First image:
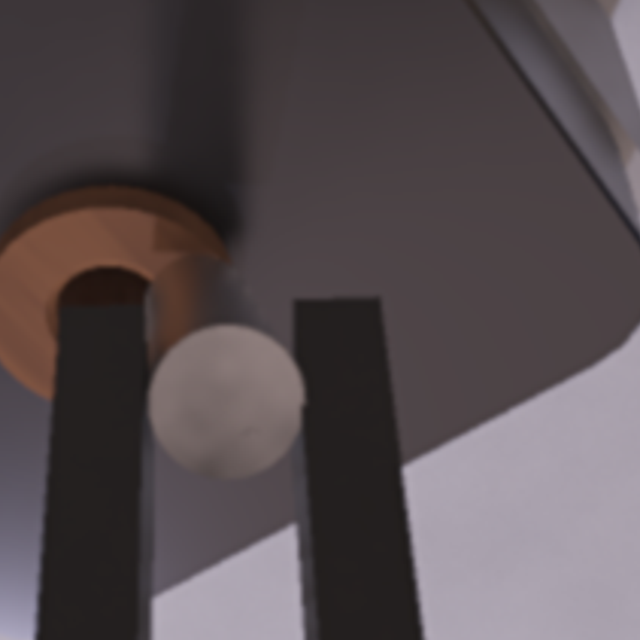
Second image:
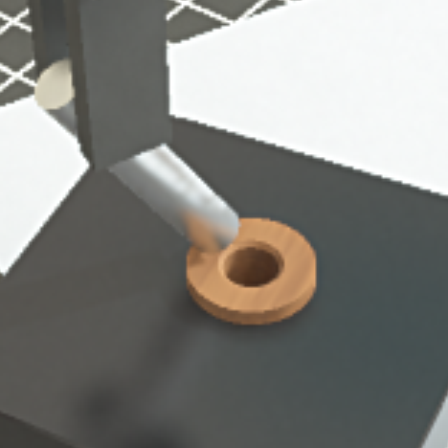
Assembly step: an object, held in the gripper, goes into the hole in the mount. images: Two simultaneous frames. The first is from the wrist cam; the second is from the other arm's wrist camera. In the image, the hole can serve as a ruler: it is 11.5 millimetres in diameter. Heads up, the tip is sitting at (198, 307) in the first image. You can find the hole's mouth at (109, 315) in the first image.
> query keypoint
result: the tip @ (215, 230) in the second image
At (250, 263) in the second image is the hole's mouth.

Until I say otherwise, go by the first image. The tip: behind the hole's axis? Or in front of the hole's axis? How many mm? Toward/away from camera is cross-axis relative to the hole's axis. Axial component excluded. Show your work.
The first image: tip at (198, 307), hole at (109, 315)
The second image: tip at (215, 230), hole at (250, 263)
Let g be the gap along the axis, d the offset away from the first image's camera, and s the offset to the right in the first image
s ≈ 9.1 mm
In the first image it looks -1.2 mm out along the axis: 0.61 g + 0.79 d - 0.03 s = -1.2
In the second image it looks -7.2 mm across the axis (right is positive): 0.89 d - 0.45 s = -7.2
Solving: g = 3.0 mm, d = -3.5 mm
Answer: in front, 3.5 mm
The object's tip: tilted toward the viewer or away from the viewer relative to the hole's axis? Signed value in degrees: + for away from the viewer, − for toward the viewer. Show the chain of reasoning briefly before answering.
If it were straight, the object would be seen about 37° from end-on
It's seen about 7° from end-on
Its back end leans 37 - 7 = 30° toward the viewer, so its tip points away from the viewer
Answer: 30
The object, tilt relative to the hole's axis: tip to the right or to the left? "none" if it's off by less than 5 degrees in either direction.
none
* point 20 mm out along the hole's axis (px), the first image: (103, 442)
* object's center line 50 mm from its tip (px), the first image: (220, 382)
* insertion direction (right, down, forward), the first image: [0.03, -0.69, 0.72]
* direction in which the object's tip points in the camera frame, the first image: [0.02, -0.22, 0.98]
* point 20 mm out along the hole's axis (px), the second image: (250, 193)
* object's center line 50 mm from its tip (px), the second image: (86, 110)
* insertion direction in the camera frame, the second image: [0.10, 0.74, 0.66]
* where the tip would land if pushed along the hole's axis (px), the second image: (216, 240)
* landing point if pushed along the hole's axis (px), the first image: (197, 290)
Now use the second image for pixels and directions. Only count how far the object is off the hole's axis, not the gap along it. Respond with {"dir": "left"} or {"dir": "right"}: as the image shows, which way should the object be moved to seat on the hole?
{"dir": "right"}
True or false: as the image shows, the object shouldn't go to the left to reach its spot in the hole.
True
